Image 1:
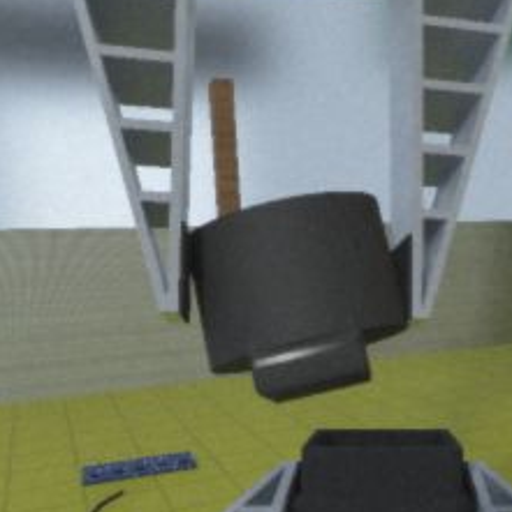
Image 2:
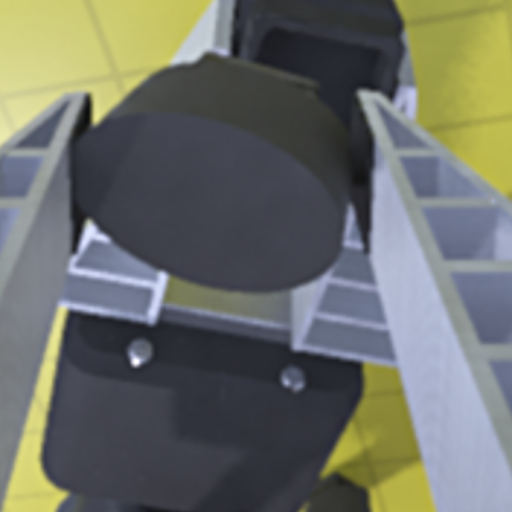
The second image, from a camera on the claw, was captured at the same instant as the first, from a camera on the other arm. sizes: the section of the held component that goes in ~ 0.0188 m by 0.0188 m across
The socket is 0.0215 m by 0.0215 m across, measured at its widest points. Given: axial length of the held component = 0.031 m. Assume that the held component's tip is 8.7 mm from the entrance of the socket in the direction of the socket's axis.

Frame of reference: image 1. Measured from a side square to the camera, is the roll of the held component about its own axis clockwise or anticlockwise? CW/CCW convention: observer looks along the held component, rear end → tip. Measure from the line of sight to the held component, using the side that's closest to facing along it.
clockwise

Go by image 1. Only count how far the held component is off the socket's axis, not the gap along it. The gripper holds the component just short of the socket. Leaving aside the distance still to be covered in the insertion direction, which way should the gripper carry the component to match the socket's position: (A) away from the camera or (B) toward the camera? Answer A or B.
A

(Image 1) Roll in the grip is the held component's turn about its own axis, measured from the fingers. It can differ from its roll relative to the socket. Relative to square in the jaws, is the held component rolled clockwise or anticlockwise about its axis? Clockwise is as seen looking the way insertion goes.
clockwise

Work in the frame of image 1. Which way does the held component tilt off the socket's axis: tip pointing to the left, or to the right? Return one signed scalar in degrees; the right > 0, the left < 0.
13

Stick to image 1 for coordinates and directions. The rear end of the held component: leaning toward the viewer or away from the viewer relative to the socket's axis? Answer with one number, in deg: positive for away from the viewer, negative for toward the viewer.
10
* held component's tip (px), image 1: (319, 388)
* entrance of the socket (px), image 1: (382, 436)
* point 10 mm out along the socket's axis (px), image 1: (382, 380)
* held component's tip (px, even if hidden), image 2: (248, 119)
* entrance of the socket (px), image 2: (313, 95)
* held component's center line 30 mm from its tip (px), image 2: (204, 198)
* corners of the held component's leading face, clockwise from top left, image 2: (208, 50), (317, 83), (289, 188), (182, 154)
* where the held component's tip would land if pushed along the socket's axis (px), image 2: (248, 92)
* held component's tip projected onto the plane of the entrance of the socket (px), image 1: (319, 438)
